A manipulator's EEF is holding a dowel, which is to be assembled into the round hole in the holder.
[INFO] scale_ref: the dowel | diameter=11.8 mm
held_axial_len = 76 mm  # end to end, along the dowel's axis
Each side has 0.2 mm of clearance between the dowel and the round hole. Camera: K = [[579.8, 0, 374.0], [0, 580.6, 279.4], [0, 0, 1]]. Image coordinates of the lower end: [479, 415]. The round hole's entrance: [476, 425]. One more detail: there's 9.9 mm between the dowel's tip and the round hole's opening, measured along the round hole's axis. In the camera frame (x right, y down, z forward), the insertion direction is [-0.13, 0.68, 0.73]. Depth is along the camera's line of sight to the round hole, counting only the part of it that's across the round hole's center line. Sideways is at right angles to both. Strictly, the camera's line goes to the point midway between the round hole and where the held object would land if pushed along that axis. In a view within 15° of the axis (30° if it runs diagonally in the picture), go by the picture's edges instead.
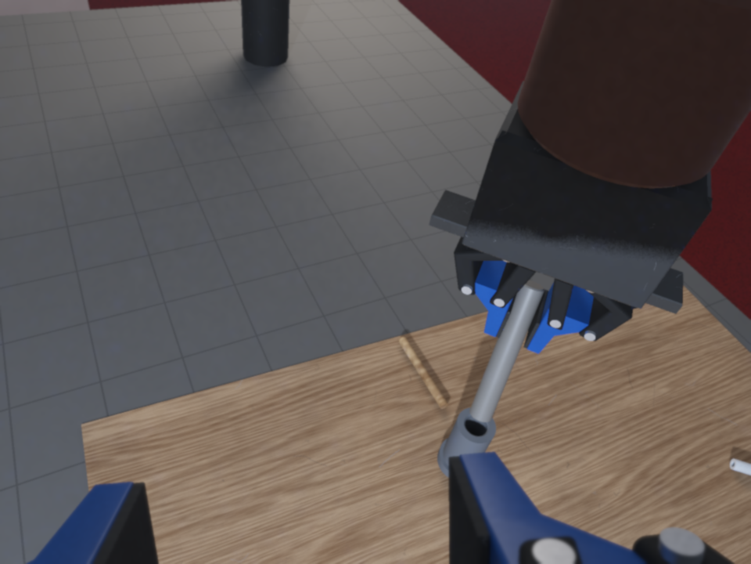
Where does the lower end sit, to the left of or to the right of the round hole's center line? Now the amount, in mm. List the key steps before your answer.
Lower end at [479, 415], round hole at [476, 425]
Gap along the axis ≈ 9.9 mm
Pushed straight in, it lands at [475, 425]
Its miss has a component of 1.1 px to the left
Scale that way ≈ 1.95 px/mm
Offset = 1.1 / 1.95 = 0.6 mm
So: 0.6 mm left
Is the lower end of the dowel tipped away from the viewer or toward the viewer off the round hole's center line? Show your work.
If it were straight, the dowel would be seen about 34° from end-on
It's seen about 60° from end-on
Its tail end leans 60 - 34 = 26° away from the viewer, so its lower end points toward the viewer
So: toward
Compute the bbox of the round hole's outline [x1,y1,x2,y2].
[465, 414, 487, 435]
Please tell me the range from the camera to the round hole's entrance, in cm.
32.2 cm
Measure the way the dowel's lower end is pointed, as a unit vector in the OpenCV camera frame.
[-0.26, 0.90, 0.36]
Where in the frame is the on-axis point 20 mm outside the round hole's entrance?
[486, 405]
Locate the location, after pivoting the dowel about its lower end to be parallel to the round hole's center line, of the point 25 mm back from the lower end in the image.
[493, 389]
